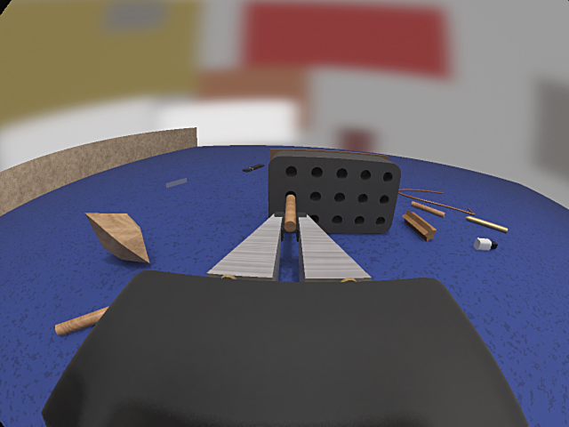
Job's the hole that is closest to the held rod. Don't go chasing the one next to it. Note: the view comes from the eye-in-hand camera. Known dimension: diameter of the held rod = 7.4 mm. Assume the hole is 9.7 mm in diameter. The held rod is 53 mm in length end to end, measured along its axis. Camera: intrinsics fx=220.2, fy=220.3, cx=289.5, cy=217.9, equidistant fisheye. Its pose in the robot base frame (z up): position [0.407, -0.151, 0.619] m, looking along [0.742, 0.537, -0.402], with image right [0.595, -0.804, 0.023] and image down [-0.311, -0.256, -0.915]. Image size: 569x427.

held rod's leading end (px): [290, 198]
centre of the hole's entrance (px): [290, 196]
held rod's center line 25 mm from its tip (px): [290, 209]
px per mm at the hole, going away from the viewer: 1.1
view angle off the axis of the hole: 18°

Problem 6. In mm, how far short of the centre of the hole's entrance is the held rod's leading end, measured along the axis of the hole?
Unclear at this size: roughly 0 to 12 mm. A closer look would settle it.
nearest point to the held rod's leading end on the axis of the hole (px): [290, 198]
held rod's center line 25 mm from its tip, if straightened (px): [290, 209]
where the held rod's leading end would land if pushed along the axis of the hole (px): [290, 196]

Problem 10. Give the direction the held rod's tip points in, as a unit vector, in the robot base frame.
[0.81, 0.59, 0.00]

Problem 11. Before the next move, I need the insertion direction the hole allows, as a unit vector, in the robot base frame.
[0.81, 0.58, 0.00]

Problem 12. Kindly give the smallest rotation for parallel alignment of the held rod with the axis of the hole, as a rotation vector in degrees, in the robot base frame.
[0, 0, 0]

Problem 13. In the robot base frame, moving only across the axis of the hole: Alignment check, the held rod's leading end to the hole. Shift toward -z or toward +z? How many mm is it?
0.0 mm
